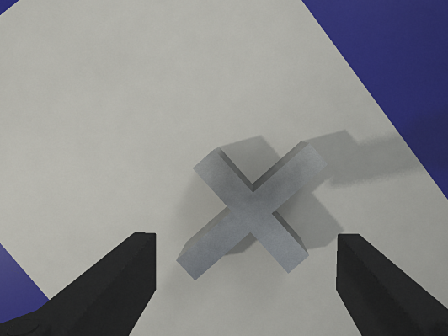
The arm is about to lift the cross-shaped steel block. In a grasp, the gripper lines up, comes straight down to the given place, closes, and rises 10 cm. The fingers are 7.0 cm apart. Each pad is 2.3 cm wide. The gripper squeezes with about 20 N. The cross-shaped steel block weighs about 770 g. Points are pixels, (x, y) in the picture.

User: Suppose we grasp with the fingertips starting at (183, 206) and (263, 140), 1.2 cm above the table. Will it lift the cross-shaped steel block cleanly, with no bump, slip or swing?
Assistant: Yes
